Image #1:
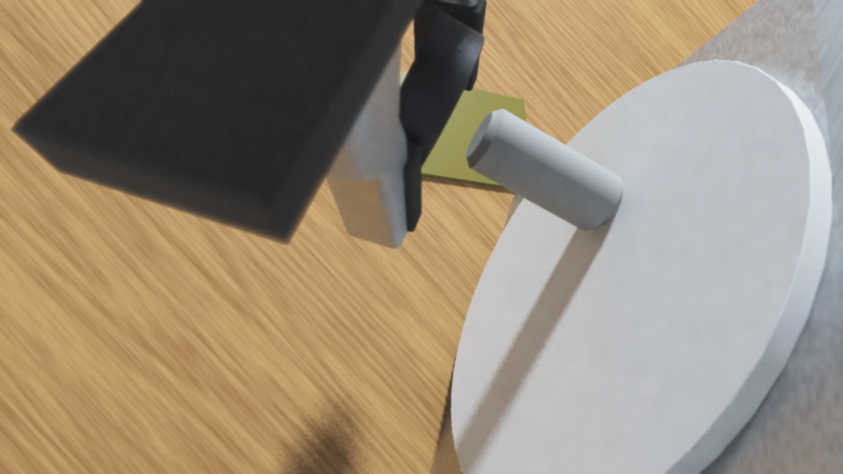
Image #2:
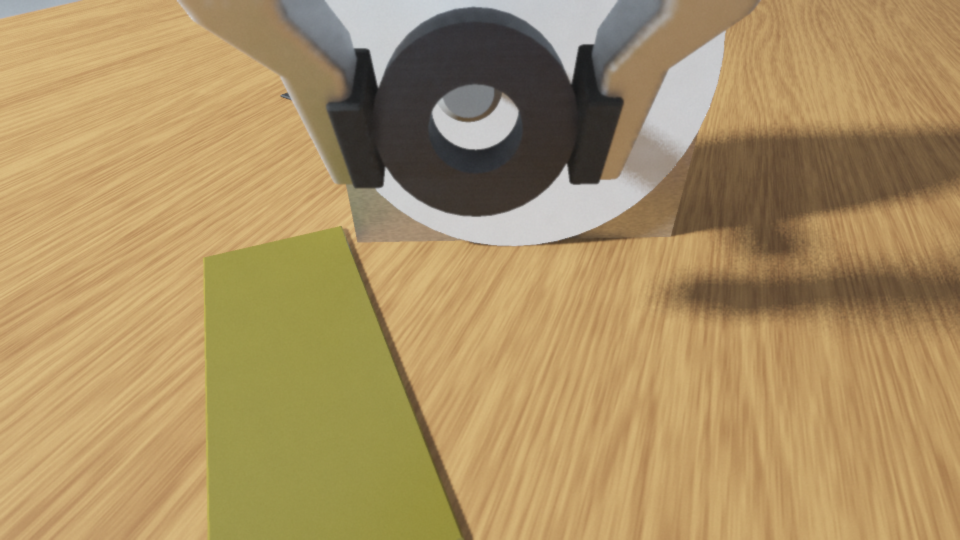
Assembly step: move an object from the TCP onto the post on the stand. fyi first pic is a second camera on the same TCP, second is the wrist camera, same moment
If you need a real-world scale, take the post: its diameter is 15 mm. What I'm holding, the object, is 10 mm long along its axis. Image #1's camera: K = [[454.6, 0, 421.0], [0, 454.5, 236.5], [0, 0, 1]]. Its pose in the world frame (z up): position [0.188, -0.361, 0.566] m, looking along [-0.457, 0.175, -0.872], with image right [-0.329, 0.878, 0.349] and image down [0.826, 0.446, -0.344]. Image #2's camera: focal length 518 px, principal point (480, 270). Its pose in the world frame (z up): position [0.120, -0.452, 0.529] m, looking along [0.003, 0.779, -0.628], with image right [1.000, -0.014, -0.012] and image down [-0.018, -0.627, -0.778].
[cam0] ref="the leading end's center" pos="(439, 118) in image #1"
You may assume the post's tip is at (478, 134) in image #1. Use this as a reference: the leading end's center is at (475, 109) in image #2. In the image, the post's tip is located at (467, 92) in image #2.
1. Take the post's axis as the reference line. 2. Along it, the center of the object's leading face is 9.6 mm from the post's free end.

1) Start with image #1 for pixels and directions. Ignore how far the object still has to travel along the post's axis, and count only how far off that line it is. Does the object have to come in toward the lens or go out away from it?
out
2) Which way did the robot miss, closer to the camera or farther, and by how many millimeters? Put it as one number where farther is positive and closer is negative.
-1 mm
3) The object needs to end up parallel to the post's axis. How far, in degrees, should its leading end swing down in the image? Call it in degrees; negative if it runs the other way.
0
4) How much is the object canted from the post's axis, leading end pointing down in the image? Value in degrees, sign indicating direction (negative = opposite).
0
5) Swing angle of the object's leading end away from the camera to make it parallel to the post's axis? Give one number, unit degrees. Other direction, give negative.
0
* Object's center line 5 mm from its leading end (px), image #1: (419, 107)
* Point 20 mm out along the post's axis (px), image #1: (400, 90)
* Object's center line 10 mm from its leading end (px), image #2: (475, 130)
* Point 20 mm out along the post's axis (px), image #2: (467, 131)
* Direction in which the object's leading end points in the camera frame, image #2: [-0.01, -0.63, 0.77]
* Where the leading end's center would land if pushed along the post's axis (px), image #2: (474, 92)
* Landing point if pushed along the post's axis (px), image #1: (477, 139)
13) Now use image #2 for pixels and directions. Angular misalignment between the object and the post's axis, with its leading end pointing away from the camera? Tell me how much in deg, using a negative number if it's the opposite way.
0
